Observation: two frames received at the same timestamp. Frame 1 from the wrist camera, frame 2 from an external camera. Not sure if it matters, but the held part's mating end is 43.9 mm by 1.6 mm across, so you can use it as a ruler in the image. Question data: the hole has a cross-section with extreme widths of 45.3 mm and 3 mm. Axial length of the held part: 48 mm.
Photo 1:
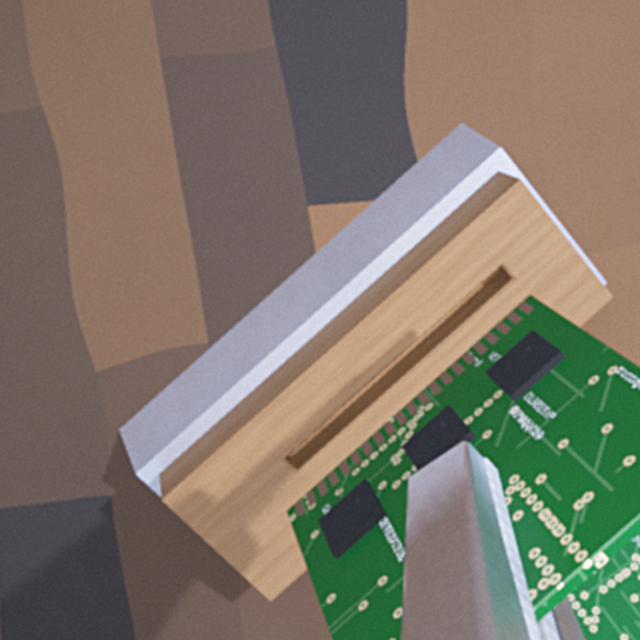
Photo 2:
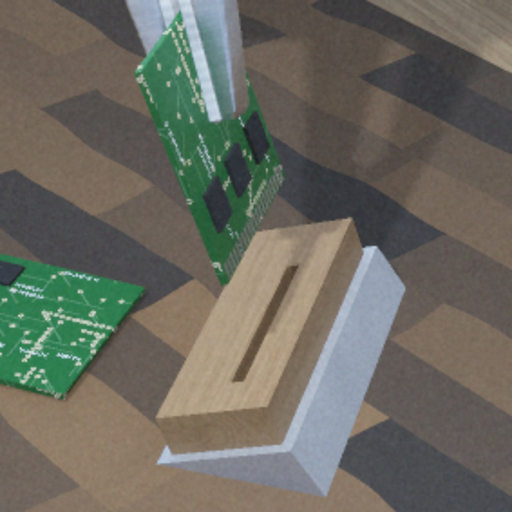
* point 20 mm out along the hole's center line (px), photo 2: (236, 242)

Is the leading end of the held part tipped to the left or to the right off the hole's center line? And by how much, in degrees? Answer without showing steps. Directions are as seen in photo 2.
1° right
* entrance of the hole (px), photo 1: (399, 369)
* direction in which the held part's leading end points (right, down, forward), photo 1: [-0.20, -0.26, 0.94]
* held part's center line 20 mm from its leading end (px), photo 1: (458, 468)
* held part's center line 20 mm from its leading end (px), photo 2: (222, 146)
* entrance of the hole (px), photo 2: (265, 319)

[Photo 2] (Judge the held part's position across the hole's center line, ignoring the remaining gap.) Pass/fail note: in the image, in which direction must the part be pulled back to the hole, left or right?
Left

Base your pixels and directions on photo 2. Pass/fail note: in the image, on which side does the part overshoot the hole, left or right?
Right
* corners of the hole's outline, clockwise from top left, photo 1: (285, 459), (502, 265), (513, 279), (297, 472)

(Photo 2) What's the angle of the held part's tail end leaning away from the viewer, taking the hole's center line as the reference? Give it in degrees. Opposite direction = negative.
0

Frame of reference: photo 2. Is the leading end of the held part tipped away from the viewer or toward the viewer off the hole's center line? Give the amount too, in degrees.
0°
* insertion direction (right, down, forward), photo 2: [0.30, 0.78, 0.55]
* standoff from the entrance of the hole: 21.6 mm
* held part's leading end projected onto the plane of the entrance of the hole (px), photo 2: (286, 312)
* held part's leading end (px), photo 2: (255, 229)
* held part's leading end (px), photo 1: (410, 406)
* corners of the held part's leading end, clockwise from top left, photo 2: (278, 179), (285, 178), (228, 284), (221, 285)
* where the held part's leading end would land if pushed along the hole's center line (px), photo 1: (373, 357)
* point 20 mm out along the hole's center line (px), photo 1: (437, 415)

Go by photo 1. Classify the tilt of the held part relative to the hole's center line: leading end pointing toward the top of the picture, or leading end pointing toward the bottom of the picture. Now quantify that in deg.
1° up

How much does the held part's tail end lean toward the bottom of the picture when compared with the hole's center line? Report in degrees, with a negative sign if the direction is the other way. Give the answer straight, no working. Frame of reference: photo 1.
1

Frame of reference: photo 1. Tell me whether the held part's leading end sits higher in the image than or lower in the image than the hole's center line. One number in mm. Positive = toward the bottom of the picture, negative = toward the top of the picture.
-2.2

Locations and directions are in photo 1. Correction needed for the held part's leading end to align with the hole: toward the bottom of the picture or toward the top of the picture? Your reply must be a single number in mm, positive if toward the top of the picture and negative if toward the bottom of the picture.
-2.2
